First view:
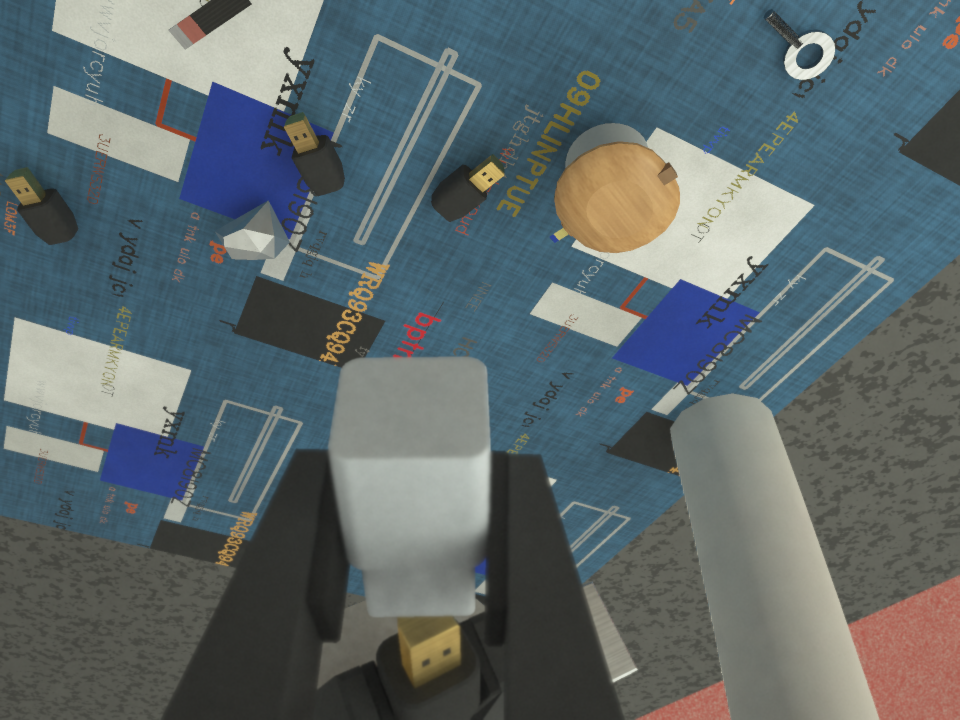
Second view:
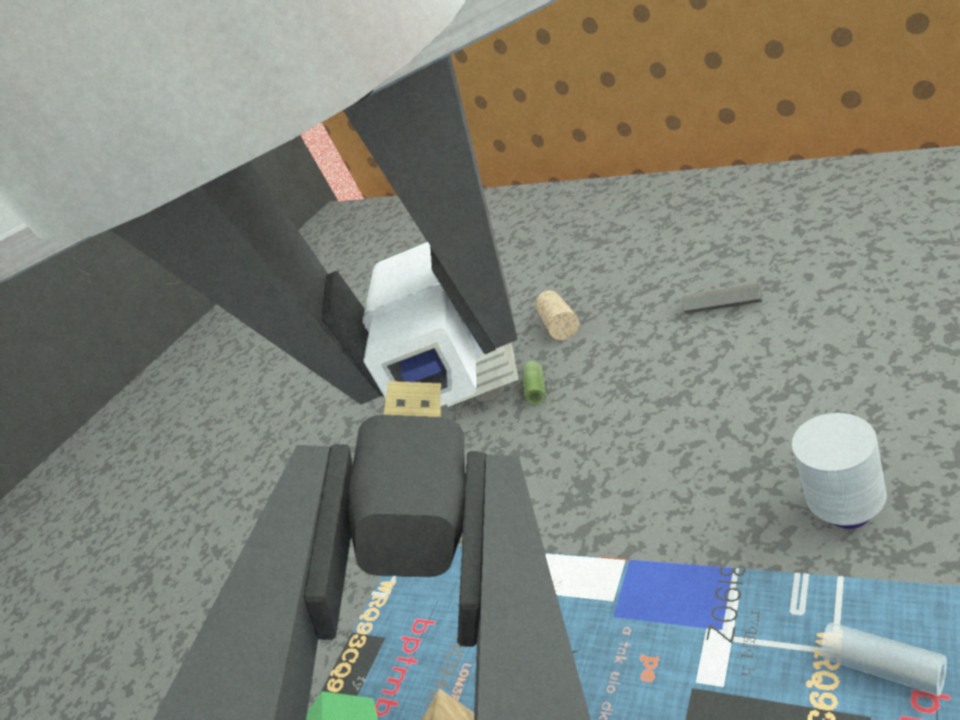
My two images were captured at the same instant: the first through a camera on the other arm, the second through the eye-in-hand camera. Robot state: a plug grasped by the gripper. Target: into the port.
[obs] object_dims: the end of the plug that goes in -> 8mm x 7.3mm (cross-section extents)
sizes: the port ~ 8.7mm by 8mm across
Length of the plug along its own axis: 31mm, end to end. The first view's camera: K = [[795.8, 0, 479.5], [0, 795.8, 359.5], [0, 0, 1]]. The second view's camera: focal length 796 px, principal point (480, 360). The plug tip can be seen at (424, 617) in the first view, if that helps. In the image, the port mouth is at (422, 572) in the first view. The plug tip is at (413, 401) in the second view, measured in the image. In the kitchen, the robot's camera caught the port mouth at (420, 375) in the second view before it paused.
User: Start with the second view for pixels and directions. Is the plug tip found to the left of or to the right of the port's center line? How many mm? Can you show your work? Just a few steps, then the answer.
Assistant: Tip at (413, 401), port at (420, 375)
Gap along the axis ≈ 9.4 mm
Pushed straight in, it lands at (416, 368)
Its miss has a component of 5.1 px to the left
Scale that way ≈ 6.11 px/mm
Offset = 5.1 / 6.11 = 0.8 mm
Final answer: Left, 0.8 mm

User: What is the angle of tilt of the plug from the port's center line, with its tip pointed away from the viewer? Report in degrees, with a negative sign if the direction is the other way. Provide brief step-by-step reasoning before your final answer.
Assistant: If it were straight, the plug would be seen about 35° from end-on
It's seen about 35° from end-on
Its tail end leans 35 - 35 = 0°
Final answer: 0

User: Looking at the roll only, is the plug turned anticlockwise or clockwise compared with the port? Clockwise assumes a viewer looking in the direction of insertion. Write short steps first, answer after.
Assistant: Across its tip, its midline runs from (387, 400) to (439, 402)
Matched to the port, that would run from (390, 410) to (437, 392)
So it's rolled about 27° clockwise
Final answer: Clockwise

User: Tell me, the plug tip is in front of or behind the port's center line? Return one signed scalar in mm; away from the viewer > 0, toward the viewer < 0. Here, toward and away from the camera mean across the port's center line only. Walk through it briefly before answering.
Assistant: The second view: tip at (413, 401), port at (420, 375)
The first view: tip at (424, 617), port at (422, 572)
Let g be the gap along the axis, d the offset away from the second view's camera, and s the offset to the right in the second view
s ≈ -0.8 mm
In the second view it looks 4.0 mm out along the axis: 0.54 g + 0.84 d = 4.0
In the first view it looks 6.6 mm out along the axis: 0.56 g - 0.75 d - 0.34 s = 6.6
Solving: g = 9.5 mm, d = -1.3 mm
Final answer: -1.3
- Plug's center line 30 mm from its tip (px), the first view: (431, 709)
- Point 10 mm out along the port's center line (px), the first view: (425, 610)
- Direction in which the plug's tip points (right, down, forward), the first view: [0.00, -0.74, -0.67]
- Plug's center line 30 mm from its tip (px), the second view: (404, 543)
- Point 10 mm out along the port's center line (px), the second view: (418, 410)
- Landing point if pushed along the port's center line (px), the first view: (421, 581)
